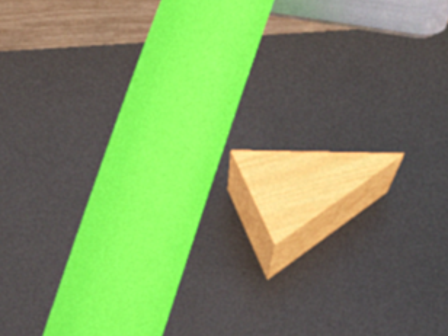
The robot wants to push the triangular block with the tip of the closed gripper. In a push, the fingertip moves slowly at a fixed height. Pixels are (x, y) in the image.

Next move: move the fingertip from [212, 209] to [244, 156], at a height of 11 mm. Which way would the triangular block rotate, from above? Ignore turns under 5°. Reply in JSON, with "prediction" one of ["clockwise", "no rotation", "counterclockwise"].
{"prediction": "clockwise"}
